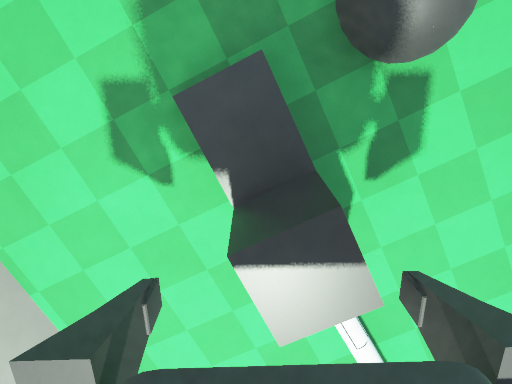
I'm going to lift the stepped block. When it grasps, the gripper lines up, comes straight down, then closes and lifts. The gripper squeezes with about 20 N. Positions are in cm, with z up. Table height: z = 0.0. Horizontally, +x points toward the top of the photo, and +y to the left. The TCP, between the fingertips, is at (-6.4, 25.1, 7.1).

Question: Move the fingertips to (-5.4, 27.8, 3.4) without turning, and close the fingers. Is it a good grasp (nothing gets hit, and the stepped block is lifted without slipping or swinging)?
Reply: No.

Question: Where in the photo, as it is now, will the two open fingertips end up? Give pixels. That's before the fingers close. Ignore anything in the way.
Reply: (123, 232) and (319, 227)

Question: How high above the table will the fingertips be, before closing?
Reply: 3.4 cm

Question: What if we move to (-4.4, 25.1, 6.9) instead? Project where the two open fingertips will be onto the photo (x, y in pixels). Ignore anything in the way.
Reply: (157, 247) and (404, 240)

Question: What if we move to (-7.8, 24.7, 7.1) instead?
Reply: (171, 319) and (402, 313)
